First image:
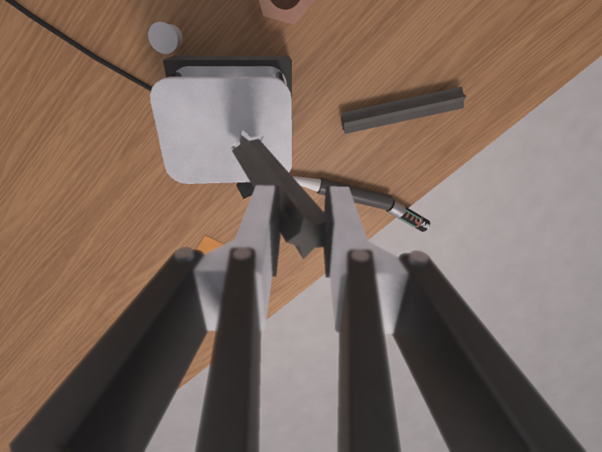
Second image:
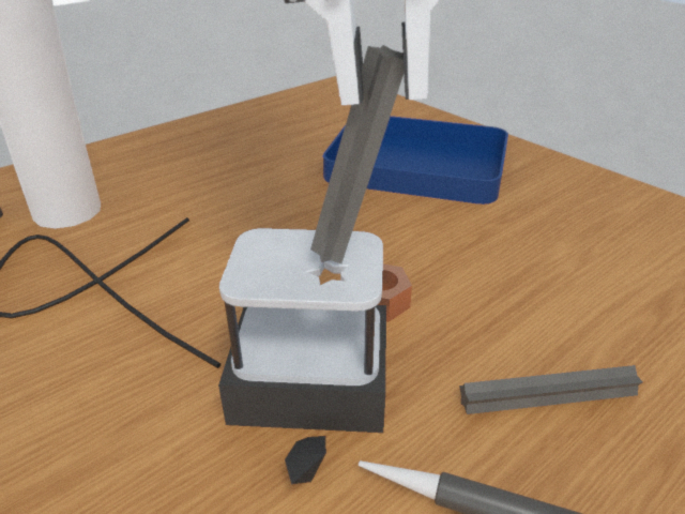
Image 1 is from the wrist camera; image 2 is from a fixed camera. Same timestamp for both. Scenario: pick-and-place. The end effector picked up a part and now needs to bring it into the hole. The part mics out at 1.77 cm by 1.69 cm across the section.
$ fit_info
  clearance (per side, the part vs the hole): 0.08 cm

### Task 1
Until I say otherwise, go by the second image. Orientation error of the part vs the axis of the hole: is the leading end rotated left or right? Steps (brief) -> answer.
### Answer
Leading end at [328, 254]
50 mm back along its center line: [354, 167]
If it were straight, that would be at [326, 163]
The difference has a component of 28.5 px right
At about 2.19 px/mm, that's 28.5 / 2.19 = 13.0 mm
Its tail end leans asin(13.0 / 50) = 15° that way, so its leading end points left
=> Left

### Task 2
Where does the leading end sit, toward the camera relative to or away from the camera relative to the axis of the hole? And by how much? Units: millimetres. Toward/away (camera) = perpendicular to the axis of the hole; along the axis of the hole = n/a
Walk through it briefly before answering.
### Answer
The second image: leading end at [328, 254], hole at [328, 272]
The first image: leading end at [247, 148], hole at [248, 147]
Let g be the gap along the axis, d the offset away from the second image's camera, and s the offset to the right in the second image
s ≈ -0.2 mm
In the second image it looks 9.1 mm out along the axis: 0.81 g + 0.59 d = 9.1
In the first image it looks 1.2 mm out along the axis: 0.32 g - 0.91 d - 0.28 s = 1.2
Solving: g = 9.7 mm, d = 2.1 mm
=> Away, 2.1 mm

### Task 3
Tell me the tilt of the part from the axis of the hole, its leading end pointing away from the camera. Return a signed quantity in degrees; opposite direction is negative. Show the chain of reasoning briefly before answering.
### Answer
If it were straight, the part would be seen about 56° from end-on
It's seen about 56° from end-on
Its tail end leans 56 - 56 = 0°
=> 0
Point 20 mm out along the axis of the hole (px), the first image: [247, 158]
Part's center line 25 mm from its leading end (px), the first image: [257, 162]
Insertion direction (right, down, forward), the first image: [-0.09, -0.52, 0.85]
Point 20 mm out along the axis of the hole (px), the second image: [328, 239]
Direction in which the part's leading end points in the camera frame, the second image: [-0.26, 0.79, 0.56]
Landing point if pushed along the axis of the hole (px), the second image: [328, 269]
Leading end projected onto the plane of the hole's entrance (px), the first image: [247, 143]

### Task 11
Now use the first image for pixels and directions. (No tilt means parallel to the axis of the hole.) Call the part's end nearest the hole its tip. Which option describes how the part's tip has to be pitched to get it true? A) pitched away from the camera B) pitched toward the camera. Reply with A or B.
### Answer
B

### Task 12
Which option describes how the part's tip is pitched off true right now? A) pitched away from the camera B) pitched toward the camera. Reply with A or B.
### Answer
A

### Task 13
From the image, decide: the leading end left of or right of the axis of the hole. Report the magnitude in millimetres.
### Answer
Left, 0.8 mm

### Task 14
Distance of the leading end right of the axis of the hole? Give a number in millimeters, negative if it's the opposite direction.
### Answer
-0.8

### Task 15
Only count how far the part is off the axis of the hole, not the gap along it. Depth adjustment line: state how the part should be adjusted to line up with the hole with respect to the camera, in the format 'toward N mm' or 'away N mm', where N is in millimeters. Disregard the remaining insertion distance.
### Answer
away 2.0 mm

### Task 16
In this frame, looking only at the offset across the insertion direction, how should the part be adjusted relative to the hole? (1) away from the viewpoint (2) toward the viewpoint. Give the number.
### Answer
1
